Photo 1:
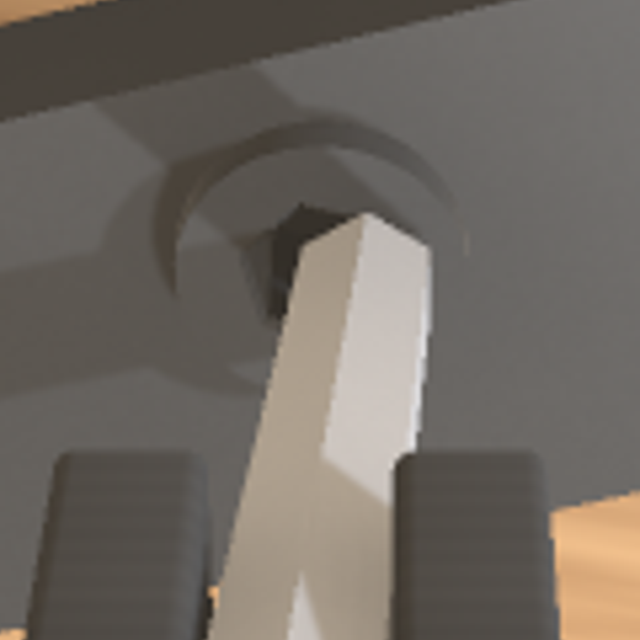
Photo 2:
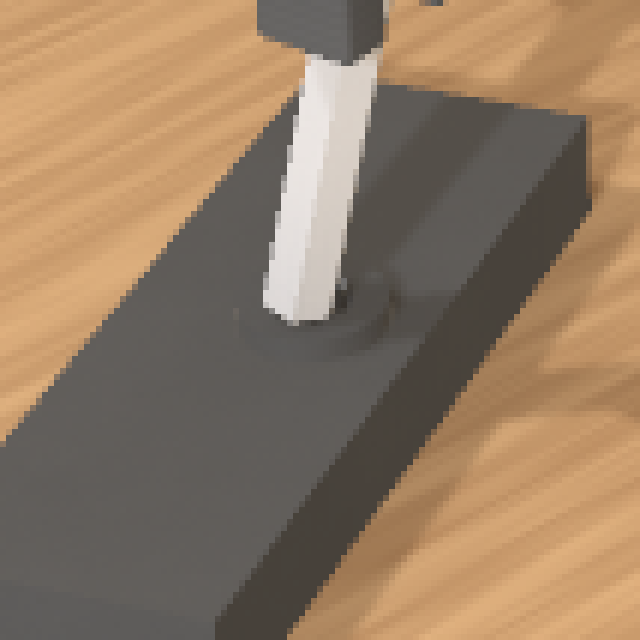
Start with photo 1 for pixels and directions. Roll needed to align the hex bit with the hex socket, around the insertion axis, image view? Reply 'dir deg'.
ccw 15
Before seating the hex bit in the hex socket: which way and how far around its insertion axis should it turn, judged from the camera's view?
counterclockwise 15°
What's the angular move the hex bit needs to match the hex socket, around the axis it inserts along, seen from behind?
15 degrees counterclockwise
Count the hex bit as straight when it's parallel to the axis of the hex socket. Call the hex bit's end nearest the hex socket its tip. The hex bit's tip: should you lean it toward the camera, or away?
toward
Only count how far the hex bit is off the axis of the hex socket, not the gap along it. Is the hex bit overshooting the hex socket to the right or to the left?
right
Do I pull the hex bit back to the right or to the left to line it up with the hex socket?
left
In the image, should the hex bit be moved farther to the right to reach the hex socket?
No
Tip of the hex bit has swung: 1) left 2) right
2
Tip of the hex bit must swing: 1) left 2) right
1
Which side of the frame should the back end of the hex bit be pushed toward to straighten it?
Right
